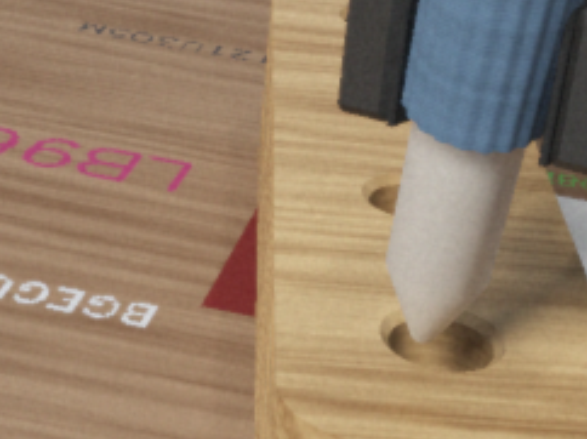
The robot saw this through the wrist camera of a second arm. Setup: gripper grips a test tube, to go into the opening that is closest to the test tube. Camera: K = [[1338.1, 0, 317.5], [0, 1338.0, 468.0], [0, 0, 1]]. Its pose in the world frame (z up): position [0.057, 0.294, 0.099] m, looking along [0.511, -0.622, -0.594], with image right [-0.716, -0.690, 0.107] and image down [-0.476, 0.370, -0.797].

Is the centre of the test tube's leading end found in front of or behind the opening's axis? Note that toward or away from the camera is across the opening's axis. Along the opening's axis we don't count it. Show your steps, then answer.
Leading end at (422, 334), opening at (442, 337)
Gap along the axis ≈ 2.4 mm
Pushed straight in, it lands at (419, 354)
Its miss has a component of 21.0 px toward the viewer
Scale that way ≈ 4.98 px/mm
Offset = 21.0 / 4.98 = 4.2 mm
Answer: In front

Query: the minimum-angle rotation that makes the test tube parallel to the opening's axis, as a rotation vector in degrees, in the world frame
[10, 9, 0]

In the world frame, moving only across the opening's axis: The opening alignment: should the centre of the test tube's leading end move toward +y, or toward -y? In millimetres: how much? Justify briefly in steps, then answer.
Move to the right ≈ 2.0 mm, along [-0.82, -0.57, 0.00]
Move away from the viewer ≈ 4.2 mm, along [0.57, -0.82, 0.00]
y: 2.0 × -0.57 + 4.2 × -0.82 = -4.6 mm
Answer: 4.6 mm -y

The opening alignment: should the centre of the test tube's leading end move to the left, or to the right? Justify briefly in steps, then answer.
Leading end at (422, 334), opening at (442, 337)
Gap along the axis ≈ 2.4 mm
Pushed straight in, it lands at (419, 354)
Its miss has a component of 19.9 px to the left
Scale that way ≈ 9.77 px/mm
Offset = 19.9 / 9.77 = 2.0 mm
Answer: Right

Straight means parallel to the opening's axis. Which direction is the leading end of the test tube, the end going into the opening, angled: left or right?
left

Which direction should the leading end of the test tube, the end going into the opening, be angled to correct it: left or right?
right

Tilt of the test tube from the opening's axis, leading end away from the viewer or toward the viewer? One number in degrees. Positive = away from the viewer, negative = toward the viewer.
13

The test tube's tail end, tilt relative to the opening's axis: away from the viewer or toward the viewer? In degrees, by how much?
13° toward

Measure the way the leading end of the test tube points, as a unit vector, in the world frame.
[0.16, -0.17, -0.97]

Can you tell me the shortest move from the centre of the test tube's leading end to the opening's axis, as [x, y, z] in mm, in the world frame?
[0.7, -4.6, 0.0]
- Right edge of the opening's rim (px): (495, 346)
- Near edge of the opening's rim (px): (438, 364)
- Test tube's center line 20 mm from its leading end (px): (460, 173)
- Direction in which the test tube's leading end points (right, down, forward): [-0.11, 0.64, 0.76]
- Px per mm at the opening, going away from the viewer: 4.9
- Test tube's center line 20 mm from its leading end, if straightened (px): (456, 146)
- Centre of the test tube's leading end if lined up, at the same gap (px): (446, 317)
